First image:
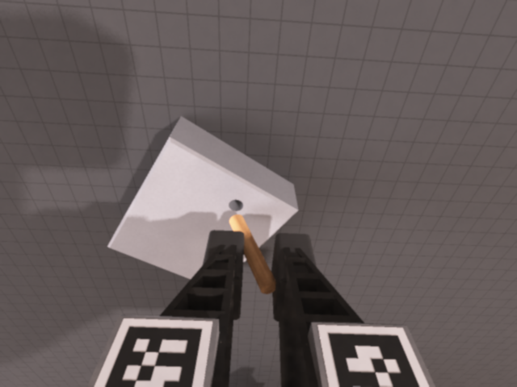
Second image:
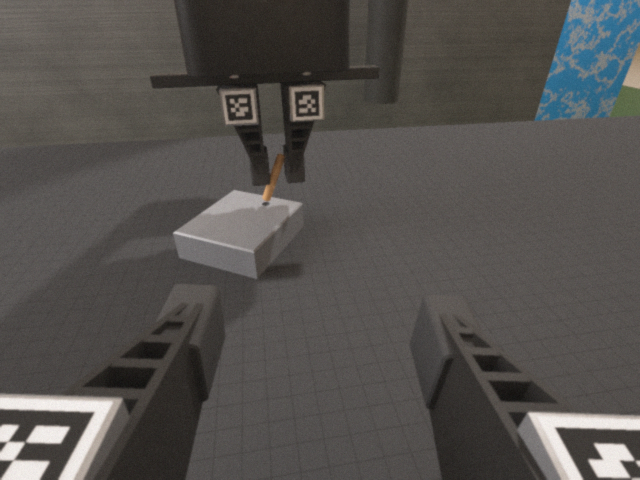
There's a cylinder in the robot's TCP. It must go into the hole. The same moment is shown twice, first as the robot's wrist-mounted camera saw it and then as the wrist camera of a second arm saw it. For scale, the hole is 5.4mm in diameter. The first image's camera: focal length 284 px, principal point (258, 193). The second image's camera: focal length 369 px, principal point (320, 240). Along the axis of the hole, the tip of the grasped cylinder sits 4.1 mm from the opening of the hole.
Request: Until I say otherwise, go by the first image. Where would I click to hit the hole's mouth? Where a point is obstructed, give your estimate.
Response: (236, 205)
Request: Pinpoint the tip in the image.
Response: (235, 218)
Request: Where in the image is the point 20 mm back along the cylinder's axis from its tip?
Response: (256, 261)
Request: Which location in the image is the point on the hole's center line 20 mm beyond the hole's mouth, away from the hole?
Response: (232, 247)
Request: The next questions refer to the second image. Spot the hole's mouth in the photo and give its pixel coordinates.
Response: (266, 203)
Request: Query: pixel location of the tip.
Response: (265, 199)
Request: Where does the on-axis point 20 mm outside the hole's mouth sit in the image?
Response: (263, 174)
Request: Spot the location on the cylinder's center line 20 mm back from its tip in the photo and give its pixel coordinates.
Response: (276, 171)
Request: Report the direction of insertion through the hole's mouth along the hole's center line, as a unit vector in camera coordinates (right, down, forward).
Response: [0.00, 0.84, 0.54]
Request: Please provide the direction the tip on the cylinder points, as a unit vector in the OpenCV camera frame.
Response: [-0.37, 0.80, 0.47]
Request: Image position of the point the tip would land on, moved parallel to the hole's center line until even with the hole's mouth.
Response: (266, 205)
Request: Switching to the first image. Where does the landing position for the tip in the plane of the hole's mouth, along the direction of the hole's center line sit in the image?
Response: (236, 211)
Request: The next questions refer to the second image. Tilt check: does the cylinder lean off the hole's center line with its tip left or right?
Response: left
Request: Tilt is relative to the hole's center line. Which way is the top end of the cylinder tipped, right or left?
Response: It's tipped right.
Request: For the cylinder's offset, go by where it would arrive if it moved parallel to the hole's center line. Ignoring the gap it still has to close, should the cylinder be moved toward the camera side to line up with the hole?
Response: No
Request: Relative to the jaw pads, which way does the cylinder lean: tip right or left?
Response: left
